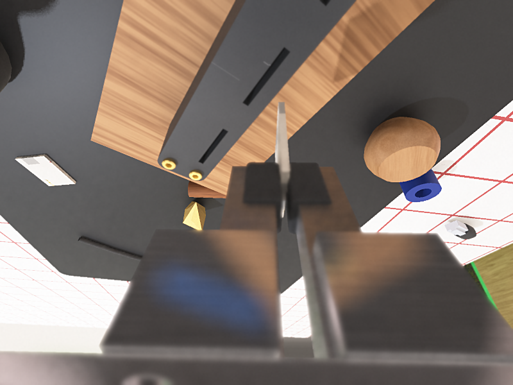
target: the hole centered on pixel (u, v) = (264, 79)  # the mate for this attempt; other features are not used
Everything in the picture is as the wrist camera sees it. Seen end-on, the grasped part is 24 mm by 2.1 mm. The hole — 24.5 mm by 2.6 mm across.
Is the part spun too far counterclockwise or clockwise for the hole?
Counterclockwise

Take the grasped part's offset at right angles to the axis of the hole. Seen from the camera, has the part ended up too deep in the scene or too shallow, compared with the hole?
Too deep

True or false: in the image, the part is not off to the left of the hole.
True

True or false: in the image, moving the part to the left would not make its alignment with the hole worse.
True
